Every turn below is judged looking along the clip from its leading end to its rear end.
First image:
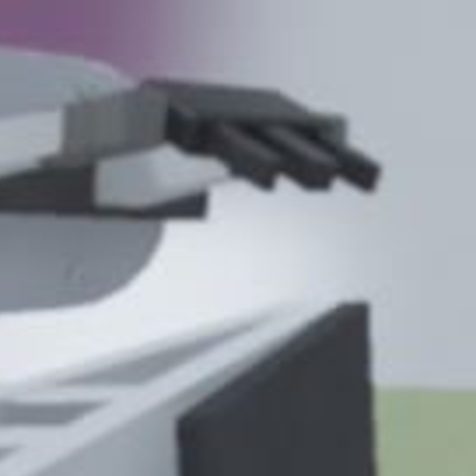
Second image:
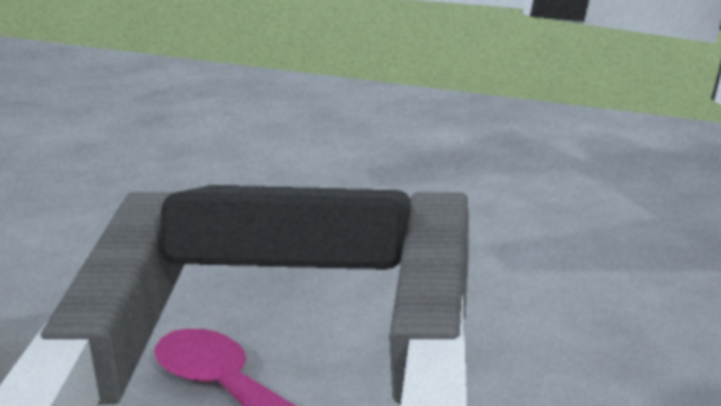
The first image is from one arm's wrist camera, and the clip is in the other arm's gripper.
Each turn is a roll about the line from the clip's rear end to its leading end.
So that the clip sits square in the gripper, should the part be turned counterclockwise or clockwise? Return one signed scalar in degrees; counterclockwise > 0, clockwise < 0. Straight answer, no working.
-2
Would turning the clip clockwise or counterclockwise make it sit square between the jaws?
clockwise
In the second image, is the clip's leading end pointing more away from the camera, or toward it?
away
